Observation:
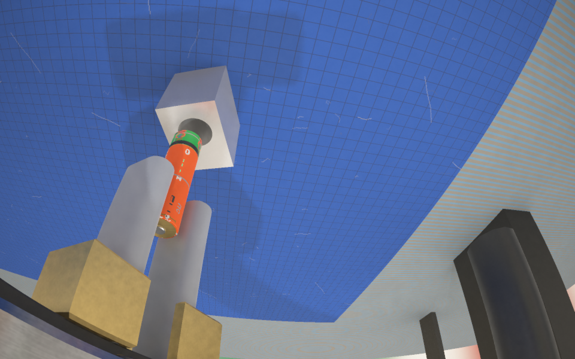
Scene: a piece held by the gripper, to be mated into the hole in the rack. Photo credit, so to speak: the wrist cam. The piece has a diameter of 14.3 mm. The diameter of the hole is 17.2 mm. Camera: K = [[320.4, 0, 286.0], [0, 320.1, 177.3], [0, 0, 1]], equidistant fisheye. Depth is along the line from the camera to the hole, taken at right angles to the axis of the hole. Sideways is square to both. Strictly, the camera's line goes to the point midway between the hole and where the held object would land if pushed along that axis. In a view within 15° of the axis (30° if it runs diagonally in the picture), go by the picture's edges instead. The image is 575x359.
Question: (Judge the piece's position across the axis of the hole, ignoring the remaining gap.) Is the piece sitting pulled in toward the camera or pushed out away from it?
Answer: Pushed out away from the camera, 2 mm.
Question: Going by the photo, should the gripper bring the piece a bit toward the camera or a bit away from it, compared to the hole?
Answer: A bit toward the camera, 2 mm.
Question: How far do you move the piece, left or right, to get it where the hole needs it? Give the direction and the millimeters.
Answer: 2 mm right
